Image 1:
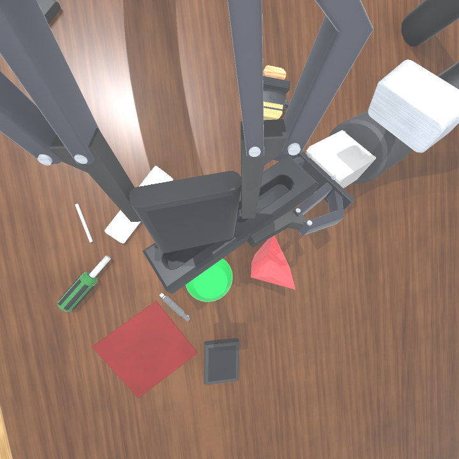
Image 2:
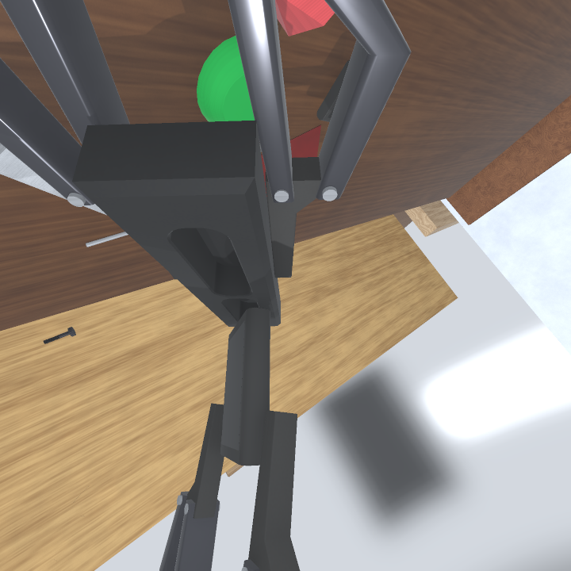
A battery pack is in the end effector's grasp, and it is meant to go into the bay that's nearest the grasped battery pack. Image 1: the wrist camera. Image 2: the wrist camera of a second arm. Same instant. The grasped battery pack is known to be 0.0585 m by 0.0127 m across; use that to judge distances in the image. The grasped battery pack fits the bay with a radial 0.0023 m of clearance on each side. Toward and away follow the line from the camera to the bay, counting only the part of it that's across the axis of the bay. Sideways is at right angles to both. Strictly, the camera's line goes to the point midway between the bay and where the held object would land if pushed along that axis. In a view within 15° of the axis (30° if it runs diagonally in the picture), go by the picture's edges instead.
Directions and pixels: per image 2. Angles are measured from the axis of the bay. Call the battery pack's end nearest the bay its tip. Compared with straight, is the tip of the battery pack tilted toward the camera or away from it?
The tip is tilted 6° away from the camera.
